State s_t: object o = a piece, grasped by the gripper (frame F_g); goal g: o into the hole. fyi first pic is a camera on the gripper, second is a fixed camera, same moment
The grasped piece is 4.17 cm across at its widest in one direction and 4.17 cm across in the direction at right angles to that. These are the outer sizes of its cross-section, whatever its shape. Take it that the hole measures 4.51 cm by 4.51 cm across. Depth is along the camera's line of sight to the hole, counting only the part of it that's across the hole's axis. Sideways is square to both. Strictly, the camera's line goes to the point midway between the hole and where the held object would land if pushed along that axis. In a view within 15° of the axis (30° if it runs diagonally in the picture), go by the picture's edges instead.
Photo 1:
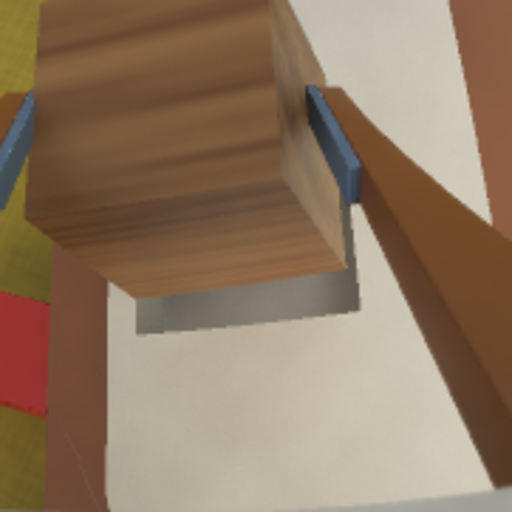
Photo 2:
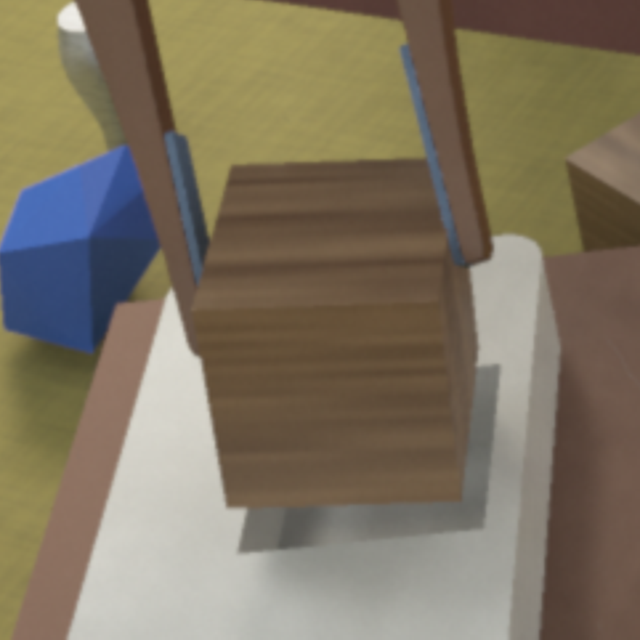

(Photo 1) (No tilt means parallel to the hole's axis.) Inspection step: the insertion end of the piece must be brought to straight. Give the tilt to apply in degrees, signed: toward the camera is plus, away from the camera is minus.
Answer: -3°
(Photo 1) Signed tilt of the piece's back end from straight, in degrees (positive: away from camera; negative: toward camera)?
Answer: +3°
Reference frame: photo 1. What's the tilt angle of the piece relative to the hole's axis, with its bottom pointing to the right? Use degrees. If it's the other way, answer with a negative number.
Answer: 5
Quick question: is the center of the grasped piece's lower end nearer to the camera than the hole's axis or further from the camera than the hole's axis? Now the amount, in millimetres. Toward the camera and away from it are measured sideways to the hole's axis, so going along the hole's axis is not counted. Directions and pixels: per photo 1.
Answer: 2.7 mm further
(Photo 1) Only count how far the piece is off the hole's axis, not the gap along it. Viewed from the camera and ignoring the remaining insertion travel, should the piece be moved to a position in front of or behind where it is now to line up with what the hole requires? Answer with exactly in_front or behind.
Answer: in_front
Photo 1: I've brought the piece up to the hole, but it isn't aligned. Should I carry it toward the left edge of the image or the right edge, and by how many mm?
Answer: The left edge, 2.0 mm
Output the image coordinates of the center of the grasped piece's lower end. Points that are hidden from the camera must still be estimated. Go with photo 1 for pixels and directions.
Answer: (232, 186)
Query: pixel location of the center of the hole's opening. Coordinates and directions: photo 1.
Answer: (241, 220)
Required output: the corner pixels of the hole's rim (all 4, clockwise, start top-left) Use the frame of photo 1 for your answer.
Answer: (136, 138), (339, 108), (361, 311), (136, 335)
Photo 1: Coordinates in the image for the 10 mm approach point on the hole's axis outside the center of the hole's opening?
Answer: (230, 202)
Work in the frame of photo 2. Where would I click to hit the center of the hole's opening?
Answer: (373, 455)
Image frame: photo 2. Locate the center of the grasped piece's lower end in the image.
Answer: (357, 425)
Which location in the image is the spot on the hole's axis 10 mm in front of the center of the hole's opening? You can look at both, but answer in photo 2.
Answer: (363, 414)
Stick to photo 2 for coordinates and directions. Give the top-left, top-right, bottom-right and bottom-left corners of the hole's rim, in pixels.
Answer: (273, 388), (501, 363), (484, 529), (236, 554)
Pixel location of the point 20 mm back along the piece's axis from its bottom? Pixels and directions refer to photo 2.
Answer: (345, 339)
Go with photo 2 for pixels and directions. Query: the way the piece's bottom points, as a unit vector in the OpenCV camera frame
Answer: [0.05, 0.88, 0.47]
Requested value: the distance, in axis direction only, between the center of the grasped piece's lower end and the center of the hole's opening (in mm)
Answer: 10.3
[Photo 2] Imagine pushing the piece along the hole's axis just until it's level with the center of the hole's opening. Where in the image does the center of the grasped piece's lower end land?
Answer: (368, 467)
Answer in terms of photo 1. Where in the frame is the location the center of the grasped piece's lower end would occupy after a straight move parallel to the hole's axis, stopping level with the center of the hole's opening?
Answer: (243, 205)
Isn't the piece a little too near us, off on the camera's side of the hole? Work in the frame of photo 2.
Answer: Yes
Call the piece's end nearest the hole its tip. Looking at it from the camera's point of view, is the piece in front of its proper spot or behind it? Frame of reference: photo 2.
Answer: front
